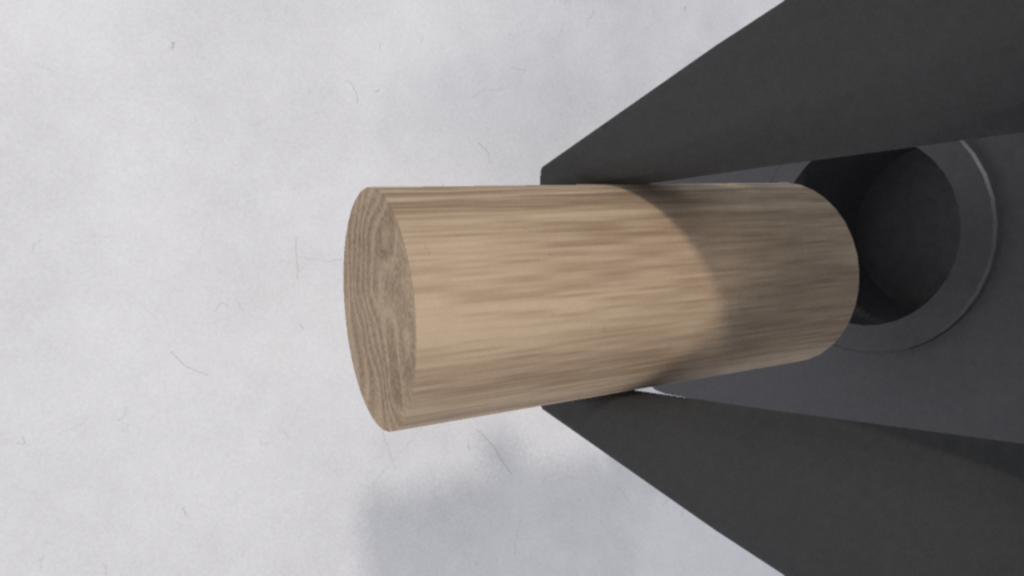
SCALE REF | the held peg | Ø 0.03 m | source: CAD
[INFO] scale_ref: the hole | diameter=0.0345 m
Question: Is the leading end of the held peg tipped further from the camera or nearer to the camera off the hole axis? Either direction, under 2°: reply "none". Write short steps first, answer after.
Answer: Leading end at (779, 272)
50 mm back along its center line: (515, 296)
If it were straight, that would be at (531, 291)
The difference has a component of 17.3 px further from the camera
At about 4.09 px/mm, that's 17.3 / 4.09 = 4.2 mm
Its back end leans asin(4.2 / 50) = 5° that way, so its leading end points nearer to the camera
Answer: nearer

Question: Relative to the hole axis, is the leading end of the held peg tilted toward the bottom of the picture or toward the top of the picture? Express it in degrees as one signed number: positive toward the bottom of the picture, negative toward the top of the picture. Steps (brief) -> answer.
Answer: Leading end at (779, 272)
50 mm back along its center line: (515, 296)
If it were straight, that would be at (531, 291)
The difference has a component of 5.7 px toward the bottom of the picture
At about 7.51 px/mm, that's 5.7 / 7.51 = 0.8 mm
Its back end leans asin(0.8 / 50) = 1° that way, so its leading end points toward the top of the picture
Answer: -1

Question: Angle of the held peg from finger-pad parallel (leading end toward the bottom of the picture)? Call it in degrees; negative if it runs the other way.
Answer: -4

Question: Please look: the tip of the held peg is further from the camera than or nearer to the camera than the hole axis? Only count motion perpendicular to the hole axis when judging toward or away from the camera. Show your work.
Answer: Leading end at (779, 272), hole at (860, 231)
Gap along the axis ≈ 22.1 mm
Pushed straight in, it lands at (857, 267)
Its miss has a component of 4.7 px further from the camera
Scale that way ≈ 5.15 px/mm
Offset = 4.7 / 5.15 = 0.9 mm
Answer: further

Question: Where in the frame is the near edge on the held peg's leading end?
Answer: (858, 271)

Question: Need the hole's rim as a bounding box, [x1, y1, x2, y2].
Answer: [780, 135, 959, 324]

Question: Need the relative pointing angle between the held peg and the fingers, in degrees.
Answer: 100

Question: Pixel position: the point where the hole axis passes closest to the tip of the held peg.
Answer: (782, 233)
